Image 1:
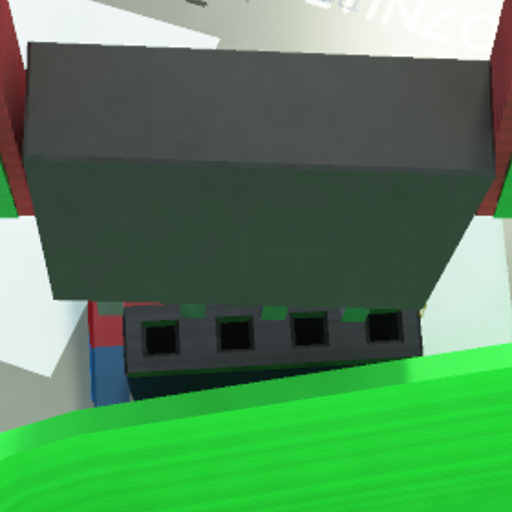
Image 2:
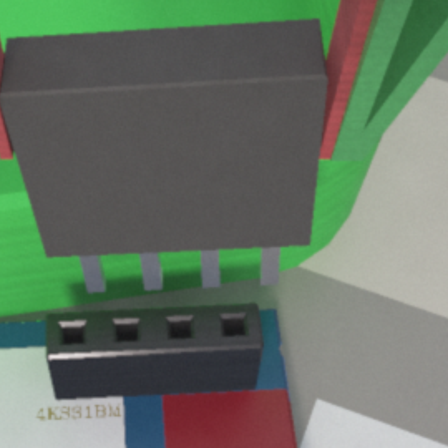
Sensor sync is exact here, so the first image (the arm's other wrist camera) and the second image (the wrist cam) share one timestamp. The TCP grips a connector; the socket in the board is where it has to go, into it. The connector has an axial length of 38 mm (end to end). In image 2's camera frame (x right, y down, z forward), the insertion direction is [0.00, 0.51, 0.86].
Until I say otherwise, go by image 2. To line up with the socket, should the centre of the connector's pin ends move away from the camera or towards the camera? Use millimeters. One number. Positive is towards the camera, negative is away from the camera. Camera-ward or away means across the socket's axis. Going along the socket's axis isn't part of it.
1.2
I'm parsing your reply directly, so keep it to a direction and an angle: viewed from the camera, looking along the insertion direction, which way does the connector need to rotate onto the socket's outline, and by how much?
counterclockwise 3°
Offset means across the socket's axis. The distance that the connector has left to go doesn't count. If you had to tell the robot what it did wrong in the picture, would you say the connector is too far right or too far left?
I'd say it's too far right.
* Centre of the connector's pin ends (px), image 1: [232, 307]
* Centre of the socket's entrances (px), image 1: [272, 332]
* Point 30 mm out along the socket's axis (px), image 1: [276, 207]
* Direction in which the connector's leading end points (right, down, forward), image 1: [-0.07, 0.19, 0.98]
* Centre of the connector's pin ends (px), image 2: [182, 281]
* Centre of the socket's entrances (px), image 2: [153, 328]
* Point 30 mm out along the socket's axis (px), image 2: [151, 189]
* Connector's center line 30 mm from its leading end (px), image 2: [166, 118]
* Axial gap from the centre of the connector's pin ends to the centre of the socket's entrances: 10.2 mm
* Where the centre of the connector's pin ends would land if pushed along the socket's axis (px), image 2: [181, 322]
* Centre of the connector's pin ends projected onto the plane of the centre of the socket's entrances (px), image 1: [234, 342]
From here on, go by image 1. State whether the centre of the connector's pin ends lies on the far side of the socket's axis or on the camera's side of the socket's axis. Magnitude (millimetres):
Camera's side, 1.1 mm
